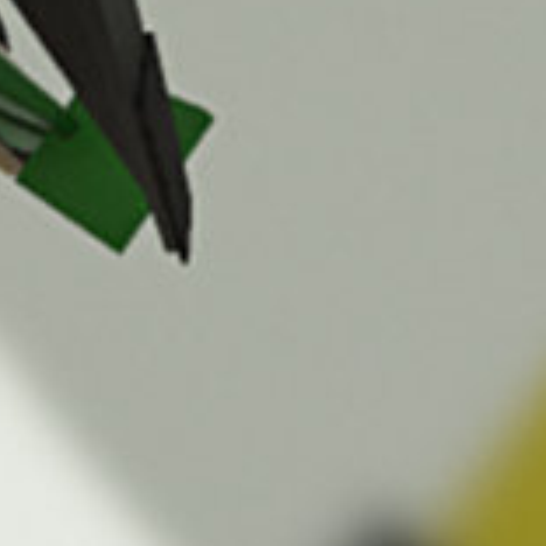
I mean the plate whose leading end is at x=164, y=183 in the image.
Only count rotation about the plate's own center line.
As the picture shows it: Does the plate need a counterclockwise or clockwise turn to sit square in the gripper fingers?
Clockwise
